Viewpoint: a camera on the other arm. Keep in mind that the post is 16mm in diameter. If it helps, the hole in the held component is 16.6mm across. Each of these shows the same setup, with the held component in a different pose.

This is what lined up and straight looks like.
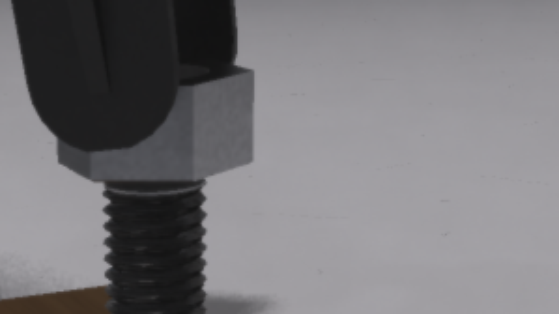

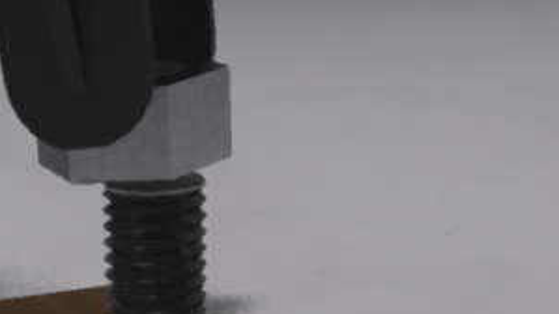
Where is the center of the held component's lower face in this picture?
[133, 161]
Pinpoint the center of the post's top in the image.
[154, 178]

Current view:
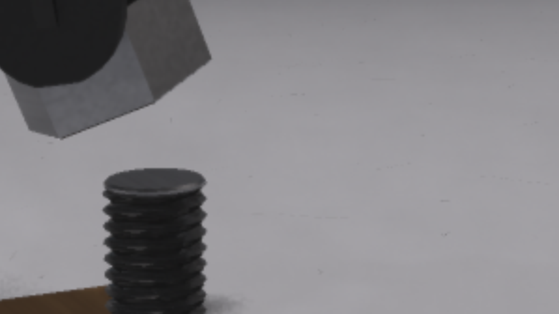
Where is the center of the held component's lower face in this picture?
[119, 97]
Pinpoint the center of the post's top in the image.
[154, 178]

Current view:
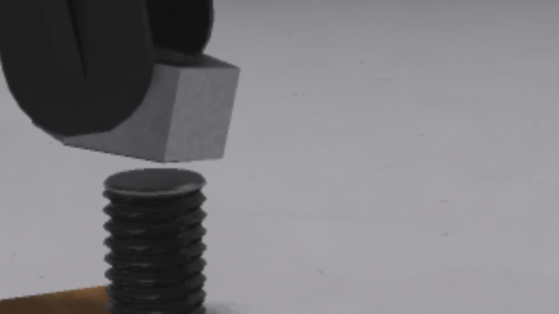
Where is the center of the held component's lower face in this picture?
[125, 142]
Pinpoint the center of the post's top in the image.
[154, 178]

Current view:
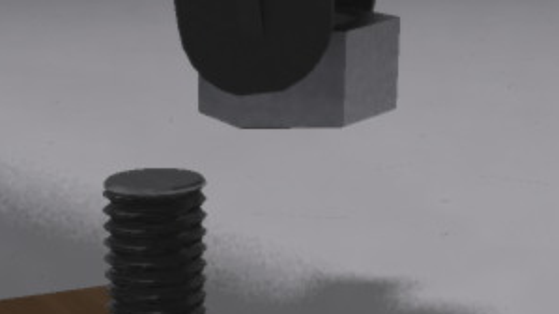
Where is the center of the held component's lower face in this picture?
[295, 111]
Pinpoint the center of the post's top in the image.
[154, 178]

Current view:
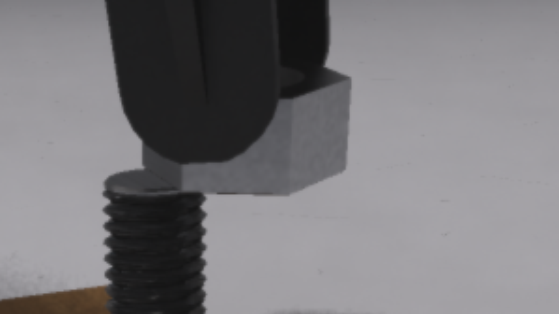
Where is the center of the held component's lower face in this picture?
[242, 169]
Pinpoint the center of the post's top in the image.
[154, 178]

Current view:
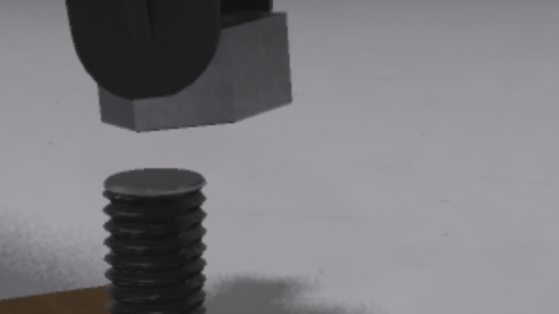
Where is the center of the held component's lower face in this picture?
[195, 113]
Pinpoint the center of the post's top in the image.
[154, 178]

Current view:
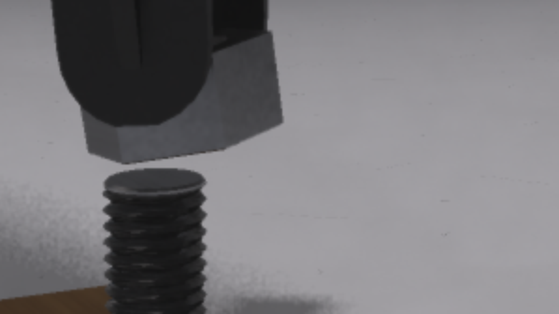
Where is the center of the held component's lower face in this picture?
[184, 139]
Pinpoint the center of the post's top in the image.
[154, 178]
